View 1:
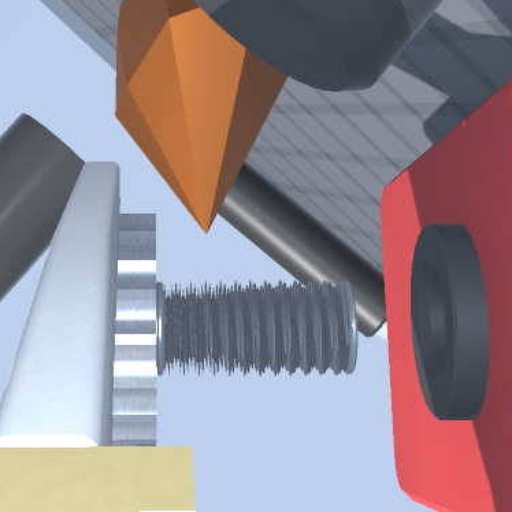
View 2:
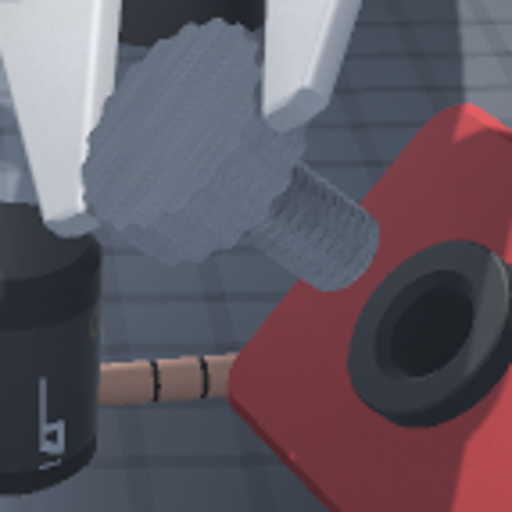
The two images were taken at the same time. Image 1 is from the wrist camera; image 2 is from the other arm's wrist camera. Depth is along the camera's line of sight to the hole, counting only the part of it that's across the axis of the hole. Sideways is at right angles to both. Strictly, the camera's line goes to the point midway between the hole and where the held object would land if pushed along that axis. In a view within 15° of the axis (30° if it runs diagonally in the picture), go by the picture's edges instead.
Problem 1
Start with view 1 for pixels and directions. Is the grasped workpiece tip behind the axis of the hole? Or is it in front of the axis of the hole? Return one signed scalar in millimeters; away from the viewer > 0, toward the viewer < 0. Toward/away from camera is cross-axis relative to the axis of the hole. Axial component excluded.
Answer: -7

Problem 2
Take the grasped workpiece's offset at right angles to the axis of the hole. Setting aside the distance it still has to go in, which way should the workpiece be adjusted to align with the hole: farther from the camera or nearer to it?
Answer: Farther
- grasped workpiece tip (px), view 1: (350, 327)
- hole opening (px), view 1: (430, 320)
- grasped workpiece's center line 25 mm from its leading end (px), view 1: (152, 328)
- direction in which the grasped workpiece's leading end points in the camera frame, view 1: [1.00, 0.00, 0.01]
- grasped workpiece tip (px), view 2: (344, 252)
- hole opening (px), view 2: (424, 325)
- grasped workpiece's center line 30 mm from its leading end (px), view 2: (189, 139)
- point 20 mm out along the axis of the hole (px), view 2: (326, 255)
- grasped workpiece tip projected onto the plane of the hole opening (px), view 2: (401, 294)
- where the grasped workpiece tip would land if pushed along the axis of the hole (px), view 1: (444, 326)
